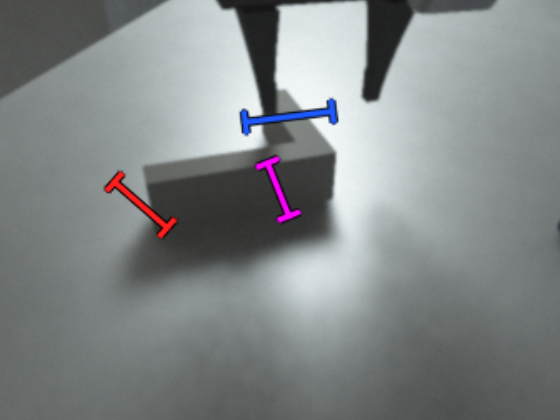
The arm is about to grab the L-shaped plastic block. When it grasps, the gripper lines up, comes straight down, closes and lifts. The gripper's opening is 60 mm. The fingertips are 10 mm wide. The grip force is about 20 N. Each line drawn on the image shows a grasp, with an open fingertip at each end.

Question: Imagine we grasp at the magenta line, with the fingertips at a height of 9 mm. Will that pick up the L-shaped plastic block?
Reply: Yes
